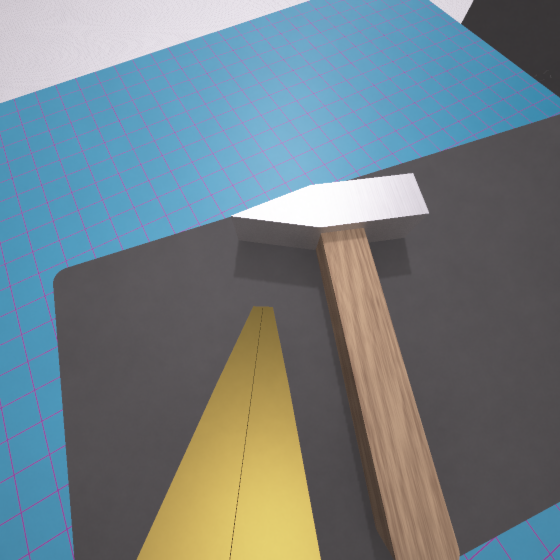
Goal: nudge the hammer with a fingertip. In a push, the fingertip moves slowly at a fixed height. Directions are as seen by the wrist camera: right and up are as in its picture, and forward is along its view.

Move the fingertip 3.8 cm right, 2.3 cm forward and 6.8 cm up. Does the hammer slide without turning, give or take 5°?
No

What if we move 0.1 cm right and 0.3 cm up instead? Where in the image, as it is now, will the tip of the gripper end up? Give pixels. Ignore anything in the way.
(265, 308)

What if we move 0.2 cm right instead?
(266, 313)
